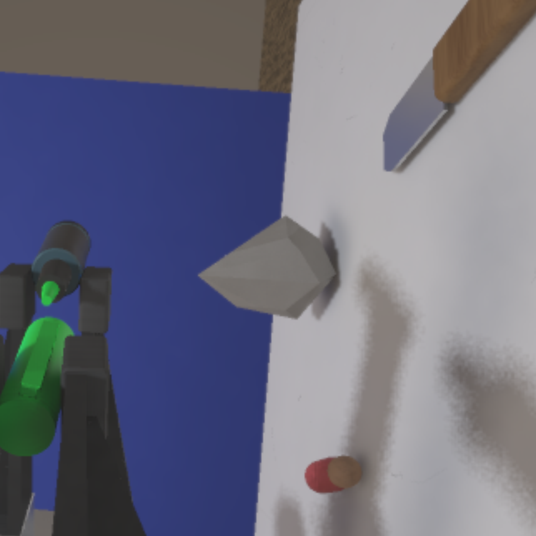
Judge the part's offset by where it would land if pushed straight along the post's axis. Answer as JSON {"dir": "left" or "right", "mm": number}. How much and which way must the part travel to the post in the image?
{"dir": "left", "mm": 4.0}
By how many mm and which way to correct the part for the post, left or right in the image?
4.0 mm left
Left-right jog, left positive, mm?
4.0 mm
